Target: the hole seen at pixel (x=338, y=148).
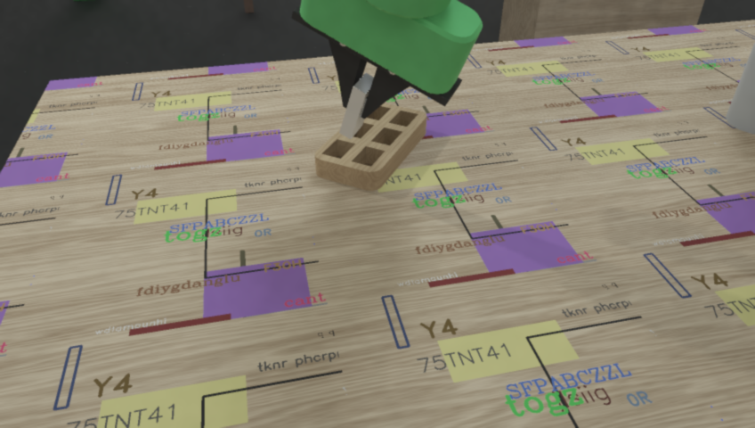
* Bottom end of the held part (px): (350, 129)
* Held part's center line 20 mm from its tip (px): (357, 109)
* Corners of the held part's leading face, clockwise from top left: (351, 118), (362, 125), (350, 139), (339, 133)
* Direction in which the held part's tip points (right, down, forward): [-0.25, 0.55, 0.80]
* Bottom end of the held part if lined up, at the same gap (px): (337, 117)
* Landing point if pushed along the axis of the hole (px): (351, 160)

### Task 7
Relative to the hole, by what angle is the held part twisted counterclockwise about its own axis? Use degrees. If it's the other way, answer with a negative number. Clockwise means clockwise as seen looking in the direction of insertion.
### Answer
0.0

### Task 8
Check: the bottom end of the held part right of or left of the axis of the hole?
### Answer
Right

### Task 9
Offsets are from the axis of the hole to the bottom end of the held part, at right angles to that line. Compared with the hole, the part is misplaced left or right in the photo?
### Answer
Right

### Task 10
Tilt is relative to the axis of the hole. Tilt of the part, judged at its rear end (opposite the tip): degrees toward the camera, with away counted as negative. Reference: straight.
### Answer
19.6°

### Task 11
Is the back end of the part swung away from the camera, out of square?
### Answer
No

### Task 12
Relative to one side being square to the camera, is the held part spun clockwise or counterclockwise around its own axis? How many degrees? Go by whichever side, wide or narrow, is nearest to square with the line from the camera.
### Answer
16.1° clockwise

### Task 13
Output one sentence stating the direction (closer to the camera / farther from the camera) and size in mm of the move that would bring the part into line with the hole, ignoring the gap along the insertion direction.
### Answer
Move it 18 mm farther from the camera.

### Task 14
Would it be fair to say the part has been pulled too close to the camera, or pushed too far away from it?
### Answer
pulled

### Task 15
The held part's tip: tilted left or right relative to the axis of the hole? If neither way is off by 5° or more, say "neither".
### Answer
Left

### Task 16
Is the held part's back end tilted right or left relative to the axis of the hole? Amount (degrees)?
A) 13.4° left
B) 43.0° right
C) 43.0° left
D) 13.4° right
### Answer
D
